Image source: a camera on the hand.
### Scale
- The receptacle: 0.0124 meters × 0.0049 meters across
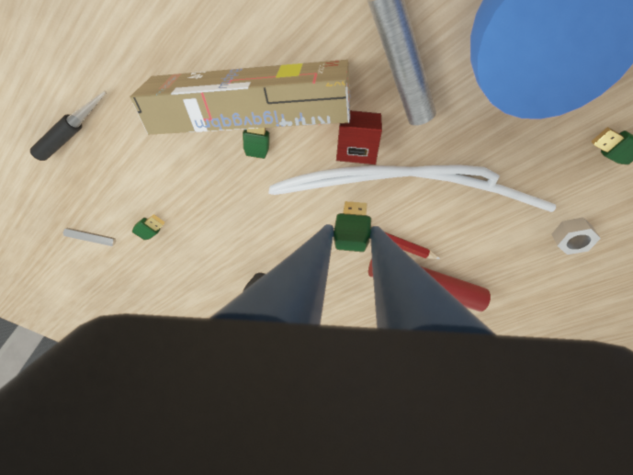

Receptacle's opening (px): [357, 151]
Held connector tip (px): [355, 205]
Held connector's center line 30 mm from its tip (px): [350, 244]
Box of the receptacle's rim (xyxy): [347, 147, 367, 155]
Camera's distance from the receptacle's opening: 24.6 cm
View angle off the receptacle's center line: 32°
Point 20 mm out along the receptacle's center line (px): [357, 169]
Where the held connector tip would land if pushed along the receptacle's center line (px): [357, 150]
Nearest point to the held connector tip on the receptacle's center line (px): [355, 206]

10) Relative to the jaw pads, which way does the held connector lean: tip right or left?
Right

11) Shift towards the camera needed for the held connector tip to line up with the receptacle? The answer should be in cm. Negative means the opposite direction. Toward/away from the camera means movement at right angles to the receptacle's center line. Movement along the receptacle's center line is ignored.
-0.10

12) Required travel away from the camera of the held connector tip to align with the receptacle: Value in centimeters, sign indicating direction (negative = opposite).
0.10

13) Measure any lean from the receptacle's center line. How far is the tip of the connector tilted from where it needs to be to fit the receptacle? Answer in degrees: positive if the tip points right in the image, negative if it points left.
+4°

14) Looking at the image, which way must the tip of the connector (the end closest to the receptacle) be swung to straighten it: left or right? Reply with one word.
left
